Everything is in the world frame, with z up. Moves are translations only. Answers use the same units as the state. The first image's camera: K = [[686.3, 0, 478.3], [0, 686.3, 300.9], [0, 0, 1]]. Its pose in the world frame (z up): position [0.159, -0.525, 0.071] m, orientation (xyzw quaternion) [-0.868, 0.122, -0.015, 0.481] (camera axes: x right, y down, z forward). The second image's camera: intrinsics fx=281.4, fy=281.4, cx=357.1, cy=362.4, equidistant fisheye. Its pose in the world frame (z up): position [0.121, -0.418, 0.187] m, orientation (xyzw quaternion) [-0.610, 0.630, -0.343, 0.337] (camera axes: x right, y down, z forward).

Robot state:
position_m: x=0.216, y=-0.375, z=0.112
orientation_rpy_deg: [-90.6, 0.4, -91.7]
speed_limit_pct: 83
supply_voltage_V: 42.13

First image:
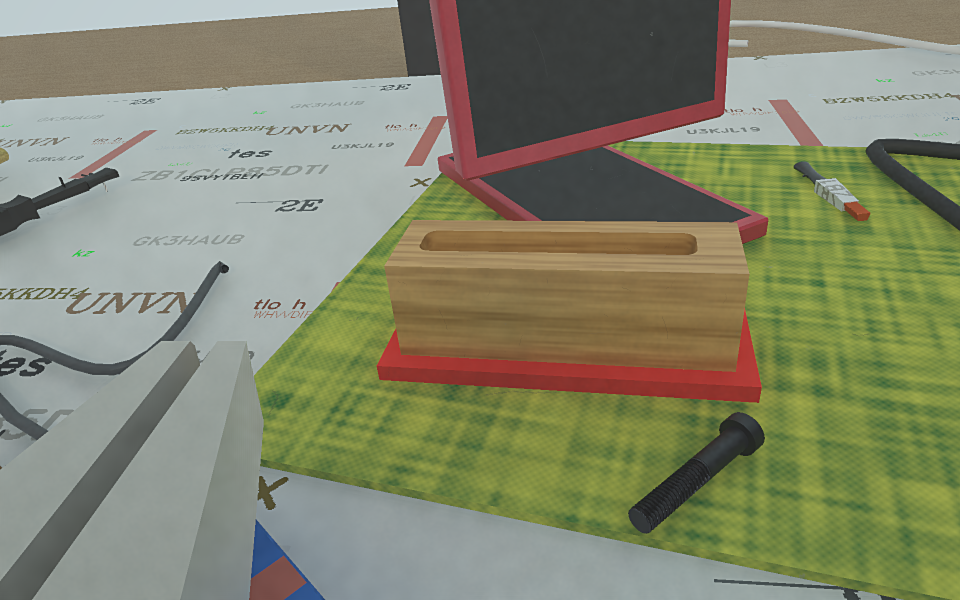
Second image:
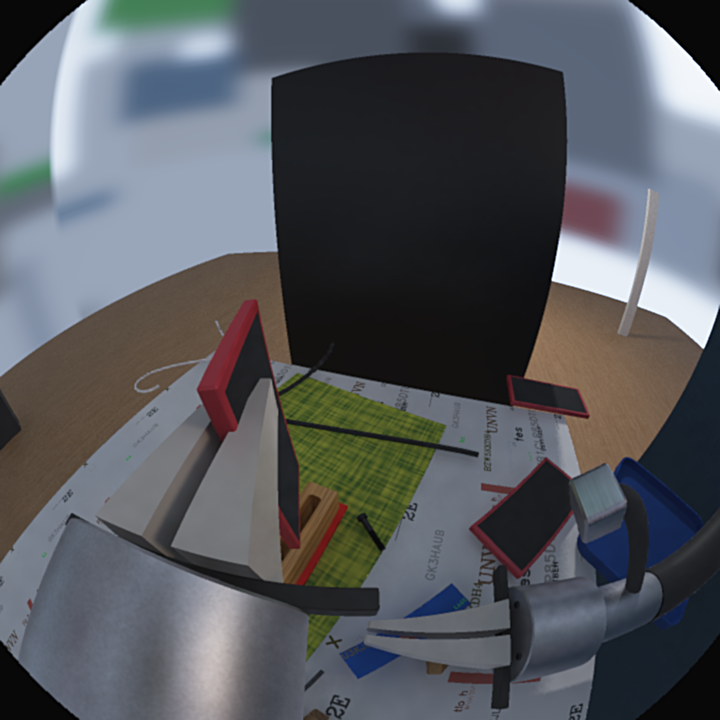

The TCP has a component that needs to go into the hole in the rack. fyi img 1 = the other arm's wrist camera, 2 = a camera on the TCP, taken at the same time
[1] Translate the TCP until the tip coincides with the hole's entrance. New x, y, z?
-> x=0.207, y=-0.370, z=0.085
